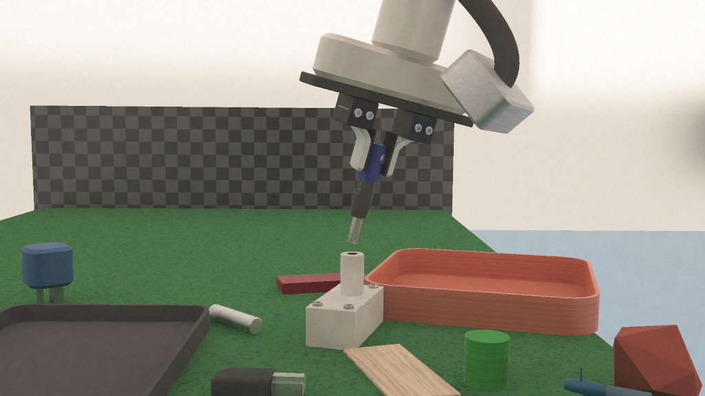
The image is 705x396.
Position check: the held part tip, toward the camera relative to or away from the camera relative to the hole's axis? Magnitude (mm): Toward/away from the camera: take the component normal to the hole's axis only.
Unclear from this view: somewhere between 6 mm toward and 8 mm away. I'd look again from closer, or from another side.
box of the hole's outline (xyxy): [347, 252, 357, 254]
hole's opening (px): (352, 253)

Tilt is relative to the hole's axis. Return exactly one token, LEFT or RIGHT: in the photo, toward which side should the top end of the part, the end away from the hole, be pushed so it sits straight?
LEFT

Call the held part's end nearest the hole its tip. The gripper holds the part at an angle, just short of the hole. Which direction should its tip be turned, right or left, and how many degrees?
Right, 13 degrees
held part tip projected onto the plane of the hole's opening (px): (351, 251)
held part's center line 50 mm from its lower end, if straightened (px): (352, 164)
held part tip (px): (351, 242)
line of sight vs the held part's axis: 80 degrees
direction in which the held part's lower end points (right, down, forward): [-0.24, 0.97, 0.11]
